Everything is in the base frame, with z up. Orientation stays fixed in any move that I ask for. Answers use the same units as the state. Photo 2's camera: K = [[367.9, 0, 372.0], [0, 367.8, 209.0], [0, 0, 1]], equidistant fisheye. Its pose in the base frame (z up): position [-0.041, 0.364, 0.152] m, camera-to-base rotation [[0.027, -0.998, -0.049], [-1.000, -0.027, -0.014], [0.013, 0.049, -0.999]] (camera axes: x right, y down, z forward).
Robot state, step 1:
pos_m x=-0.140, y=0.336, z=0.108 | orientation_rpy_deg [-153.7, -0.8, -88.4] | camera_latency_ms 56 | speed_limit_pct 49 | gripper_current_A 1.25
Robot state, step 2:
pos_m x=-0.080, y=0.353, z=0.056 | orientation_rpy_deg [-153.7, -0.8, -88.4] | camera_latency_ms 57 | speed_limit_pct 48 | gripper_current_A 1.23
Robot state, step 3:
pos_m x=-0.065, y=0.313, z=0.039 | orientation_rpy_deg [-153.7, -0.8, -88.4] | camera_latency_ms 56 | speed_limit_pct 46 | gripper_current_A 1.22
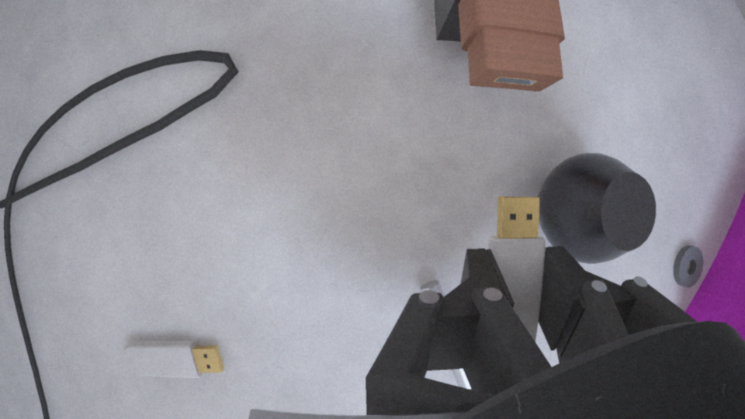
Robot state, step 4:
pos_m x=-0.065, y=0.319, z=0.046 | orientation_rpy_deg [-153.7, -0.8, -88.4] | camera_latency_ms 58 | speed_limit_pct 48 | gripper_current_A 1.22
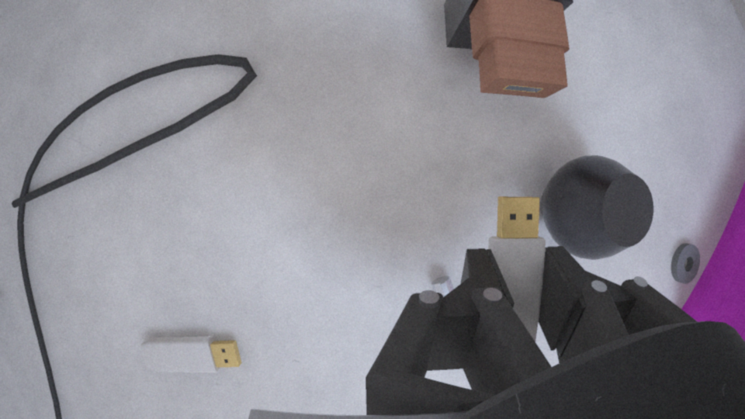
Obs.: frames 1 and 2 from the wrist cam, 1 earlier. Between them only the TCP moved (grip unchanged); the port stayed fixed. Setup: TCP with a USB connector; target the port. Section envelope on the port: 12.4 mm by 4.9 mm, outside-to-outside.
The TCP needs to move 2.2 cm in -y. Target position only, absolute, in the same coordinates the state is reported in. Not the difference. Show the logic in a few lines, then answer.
Now at x=-0.065, y=0.319, z=0.046
Move by x=0.000, y=-0.022, z=0.000
x: -0.065 + 0.000 = -0.065
y: 0.319 - 0.022 = 0.297
z: 0.046 + 0.000 = 0.046
Final answer: x=-0.065, y=0.297, z=0.046
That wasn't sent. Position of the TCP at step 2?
x=-0.080, y=0.353, z=0.056
